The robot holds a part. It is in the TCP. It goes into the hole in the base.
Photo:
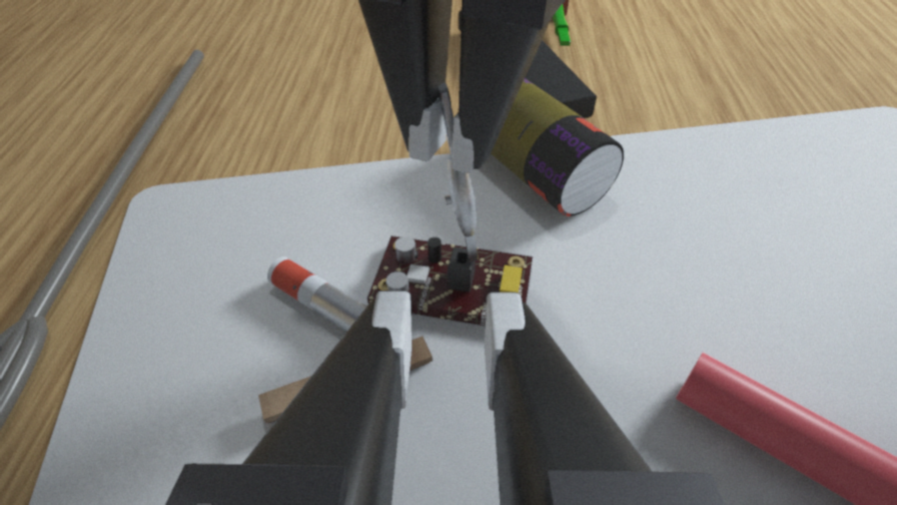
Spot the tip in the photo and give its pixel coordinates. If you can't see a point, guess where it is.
[473, 257]
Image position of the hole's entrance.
[461, 257]
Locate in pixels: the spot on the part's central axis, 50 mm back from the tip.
[448, 115]
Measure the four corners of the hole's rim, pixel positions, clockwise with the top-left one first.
[457, 251], [468, 253], [465, 264], [455, 262]
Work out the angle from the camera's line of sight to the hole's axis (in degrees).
41.8°
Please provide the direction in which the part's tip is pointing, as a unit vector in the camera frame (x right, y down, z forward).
[0.17, 0.76, 0.62]
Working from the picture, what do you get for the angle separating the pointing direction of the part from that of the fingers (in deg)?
12.3°
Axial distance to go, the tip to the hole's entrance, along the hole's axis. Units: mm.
0.6 mm
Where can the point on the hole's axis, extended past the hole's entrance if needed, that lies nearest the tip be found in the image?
[461, 256]
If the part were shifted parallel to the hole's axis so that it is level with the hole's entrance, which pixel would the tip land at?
[473, 258]
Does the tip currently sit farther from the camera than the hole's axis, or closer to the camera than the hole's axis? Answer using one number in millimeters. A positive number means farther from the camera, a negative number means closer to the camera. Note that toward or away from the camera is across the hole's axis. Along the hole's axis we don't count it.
-0.1
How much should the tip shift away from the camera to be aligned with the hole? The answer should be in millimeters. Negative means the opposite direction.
0.1
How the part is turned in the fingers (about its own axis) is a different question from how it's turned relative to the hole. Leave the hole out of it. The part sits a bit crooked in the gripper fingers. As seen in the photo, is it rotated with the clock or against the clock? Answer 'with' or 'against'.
against
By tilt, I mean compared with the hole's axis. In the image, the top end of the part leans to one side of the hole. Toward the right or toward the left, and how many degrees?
Toward the left, 9.3°
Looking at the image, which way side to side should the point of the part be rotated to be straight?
Left
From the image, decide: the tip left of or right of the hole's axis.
right
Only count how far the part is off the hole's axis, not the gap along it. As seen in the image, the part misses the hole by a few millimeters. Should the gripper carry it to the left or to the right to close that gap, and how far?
To the left, 3.7 mm
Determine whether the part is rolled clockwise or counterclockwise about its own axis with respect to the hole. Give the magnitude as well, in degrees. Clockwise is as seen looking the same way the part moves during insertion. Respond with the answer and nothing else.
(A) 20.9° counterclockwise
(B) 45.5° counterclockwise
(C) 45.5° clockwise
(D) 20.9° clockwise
A
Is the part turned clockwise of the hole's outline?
No.
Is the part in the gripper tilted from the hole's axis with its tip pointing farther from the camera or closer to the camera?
closer
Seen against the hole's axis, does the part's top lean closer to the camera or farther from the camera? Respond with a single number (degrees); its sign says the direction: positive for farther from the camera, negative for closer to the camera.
8.0
